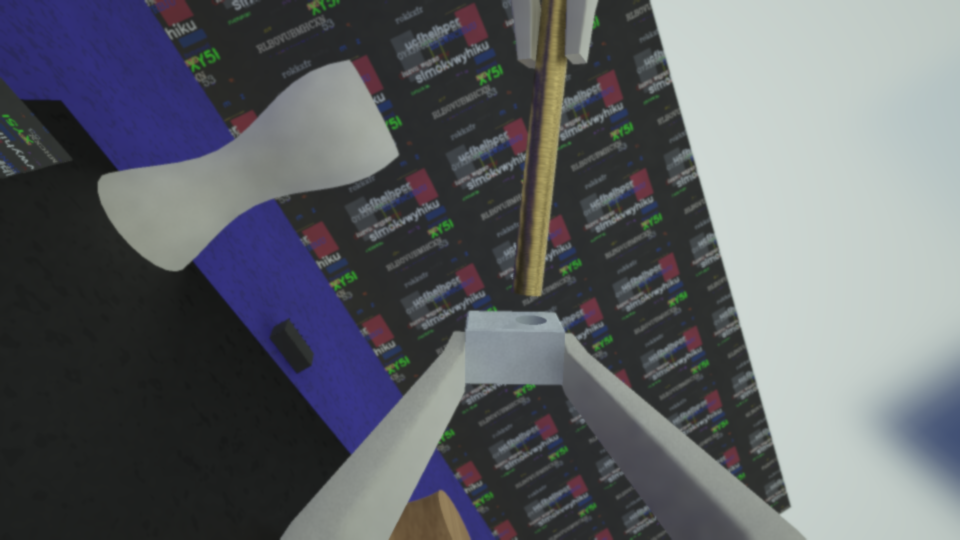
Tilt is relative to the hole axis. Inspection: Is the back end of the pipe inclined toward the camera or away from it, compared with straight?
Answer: The back end is inclined 7° away from the camera.
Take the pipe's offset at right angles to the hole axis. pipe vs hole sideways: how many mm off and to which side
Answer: 1.9 mm, left
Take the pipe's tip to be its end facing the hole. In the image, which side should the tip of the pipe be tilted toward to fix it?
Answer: Right
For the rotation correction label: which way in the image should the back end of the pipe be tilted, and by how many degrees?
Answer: Left, 4°
